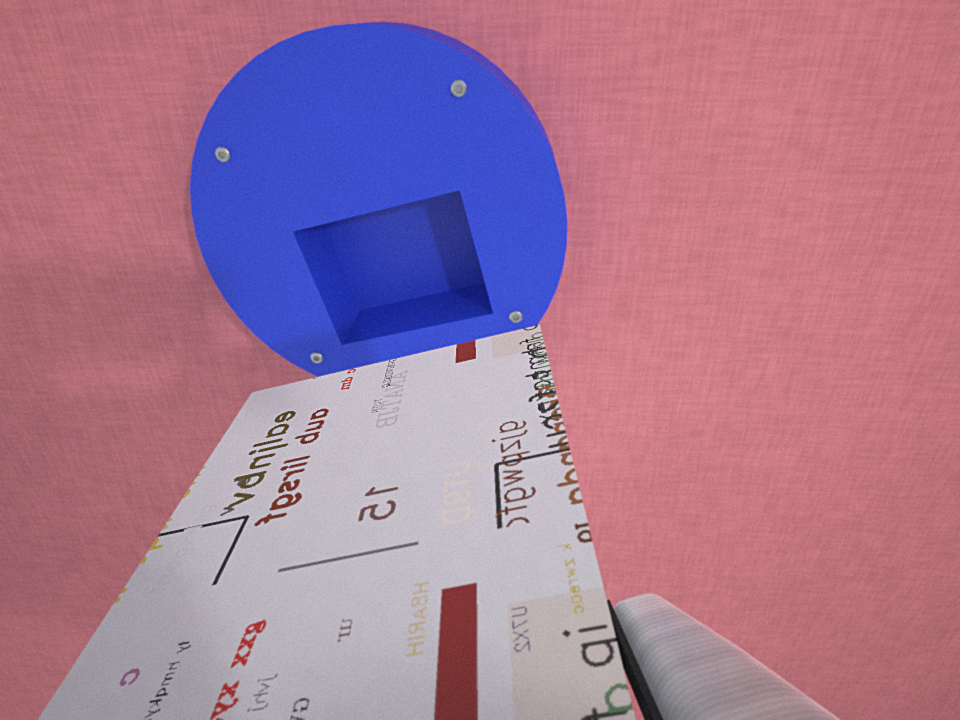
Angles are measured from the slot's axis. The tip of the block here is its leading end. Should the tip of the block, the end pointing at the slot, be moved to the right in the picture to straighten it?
Yes
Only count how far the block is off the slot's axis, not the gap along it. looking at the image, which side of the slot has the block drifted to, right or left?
right
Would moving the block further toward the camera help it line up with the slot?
No
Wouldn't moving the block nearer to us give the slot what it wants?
No
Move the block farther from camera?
Yes
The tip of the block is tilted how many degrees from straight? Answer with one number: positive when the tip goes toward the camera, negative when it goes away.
-4°
